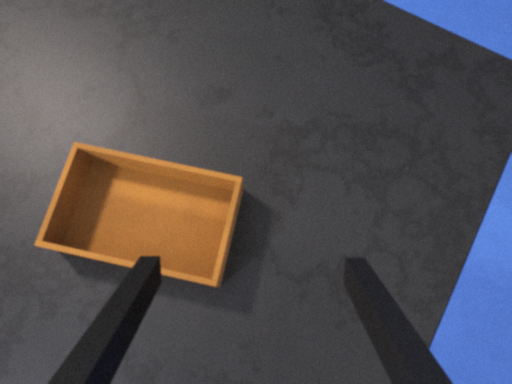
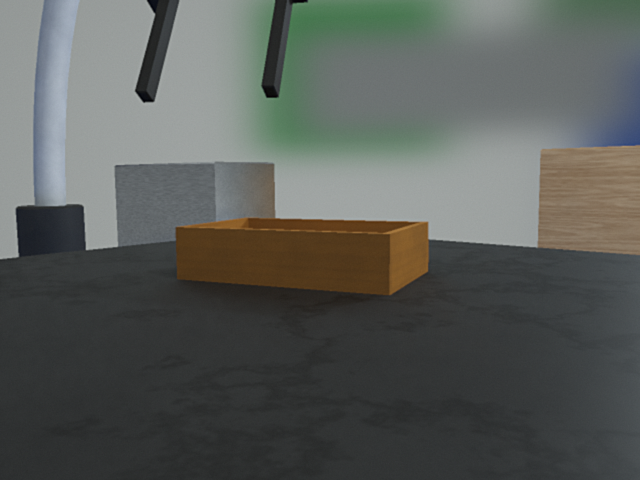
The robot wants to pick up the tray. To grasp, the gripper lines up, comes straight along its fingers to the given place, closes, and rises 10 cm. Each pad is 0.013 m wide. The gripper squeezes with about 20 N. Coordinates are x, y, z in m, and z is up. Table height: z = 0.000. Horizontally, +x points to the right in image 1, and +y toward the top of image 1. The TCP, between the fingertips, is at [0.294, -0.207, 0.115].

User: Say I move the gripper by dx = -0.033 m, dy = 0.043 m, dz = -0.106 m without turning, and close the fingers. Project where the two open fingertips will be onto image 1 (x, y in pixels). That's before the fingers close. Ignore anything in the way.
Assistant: [156, 219] and [264, 220]

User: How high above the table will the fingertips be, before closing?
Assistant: 0.009 m

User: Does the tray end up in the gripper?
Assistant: Yes.
